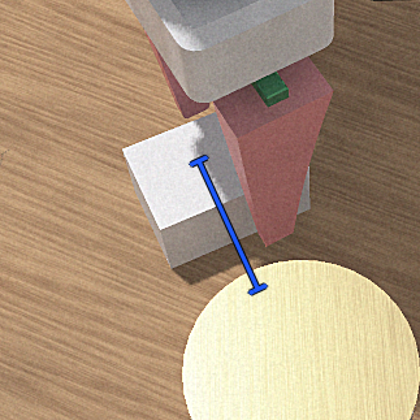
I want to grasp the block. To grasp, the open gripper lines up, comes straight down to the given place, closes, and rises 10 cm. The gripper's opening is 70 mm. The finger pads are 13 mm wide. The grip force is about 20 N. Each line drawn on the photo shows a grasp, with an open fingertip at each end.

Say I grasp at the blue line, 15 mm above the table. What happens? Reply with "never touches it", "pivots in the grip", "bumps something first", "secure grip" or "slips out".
bumps something first
